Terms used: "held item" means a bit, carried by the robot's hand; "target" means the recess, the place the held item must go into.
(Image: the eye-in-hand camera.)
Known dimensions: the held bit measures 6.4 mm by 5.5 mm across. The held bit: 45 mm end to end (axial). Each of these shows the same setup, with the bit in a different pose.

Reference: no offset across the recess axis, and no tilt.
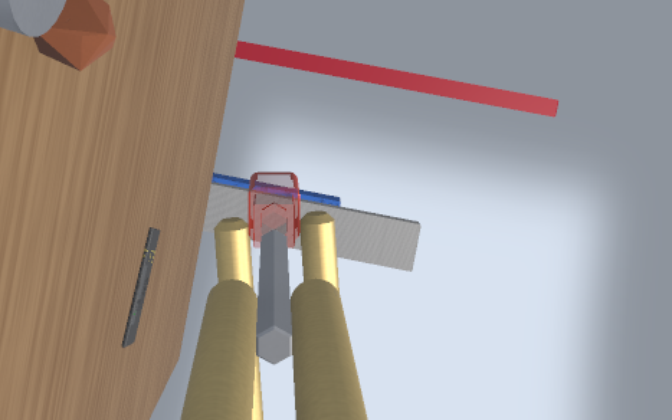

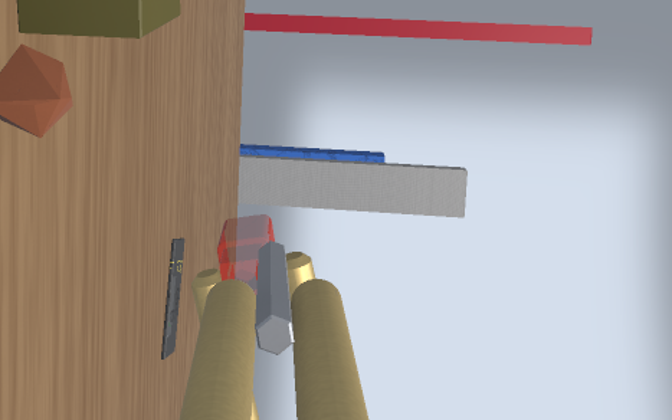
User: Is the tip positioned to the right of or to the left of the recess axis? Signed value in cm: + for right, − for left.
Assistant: 0.56
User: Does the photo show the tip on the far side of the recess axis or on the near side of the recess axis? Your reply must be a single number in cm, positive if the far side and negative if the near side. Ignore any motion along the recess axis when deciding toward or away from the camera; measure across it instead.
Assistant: -1.00
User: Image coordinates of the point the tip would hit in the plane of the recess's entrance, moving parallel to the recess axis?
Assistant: (273, 244)

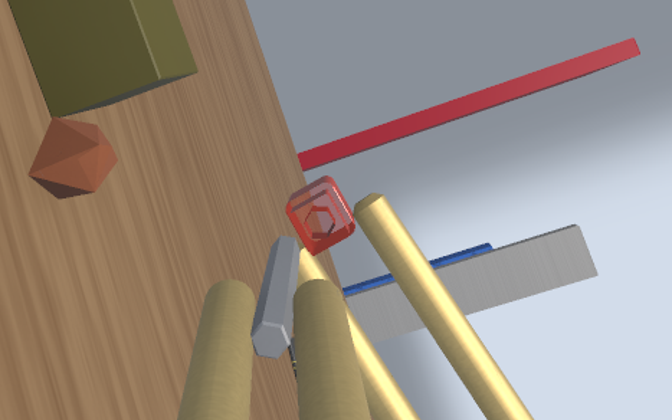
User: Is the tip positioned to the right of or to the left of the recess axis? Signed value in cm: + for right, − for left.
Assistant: -0.72
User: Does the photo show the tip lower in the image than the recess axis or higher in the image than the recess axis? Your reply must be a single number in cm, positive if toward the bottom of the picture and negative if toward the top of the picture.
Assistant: 0.48
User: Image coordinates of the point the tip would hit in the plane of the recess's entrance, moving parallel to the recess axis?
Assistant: (286, 246)

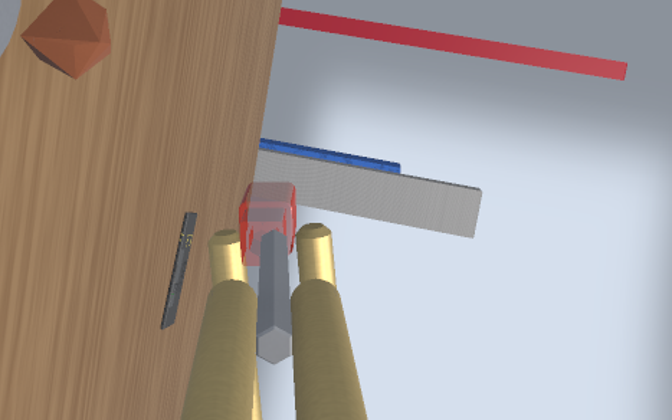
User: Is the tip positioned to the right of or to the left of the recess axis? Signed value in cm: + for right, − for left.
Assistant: 0.24
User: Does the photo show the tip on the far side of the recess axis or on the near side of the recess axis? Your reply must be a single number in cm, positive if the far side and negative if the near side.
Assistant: -0.31
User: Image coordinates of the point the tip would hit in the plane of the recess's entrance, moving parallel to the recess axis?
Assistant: (275, 233)

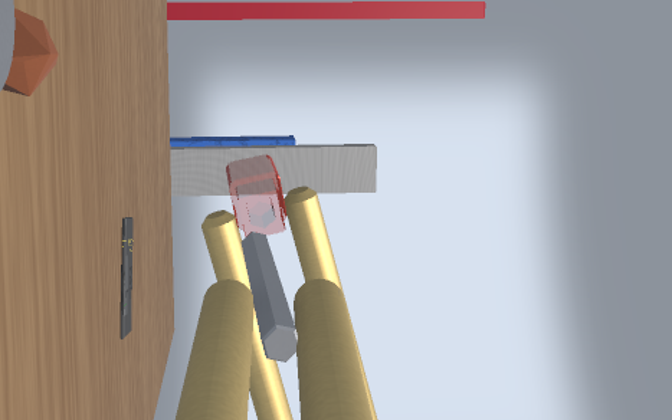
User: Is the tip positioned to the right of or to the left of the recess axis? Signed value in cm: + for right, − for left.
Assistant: -0.31
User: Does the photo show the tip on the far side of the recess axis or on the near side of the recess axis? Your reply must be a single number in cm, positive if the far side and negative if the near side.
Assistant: 0.10
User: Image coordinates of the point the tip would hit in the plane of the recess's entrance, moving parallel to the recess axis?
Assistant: (250, 222)

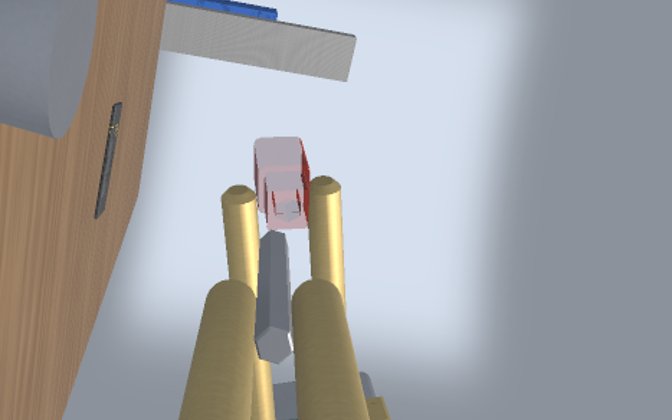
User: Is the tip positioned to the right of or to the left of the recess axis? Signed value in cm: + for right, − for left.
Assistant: -0.44
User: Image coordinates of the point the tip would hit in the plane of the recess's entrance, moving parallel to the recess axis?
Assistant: (269, 212)
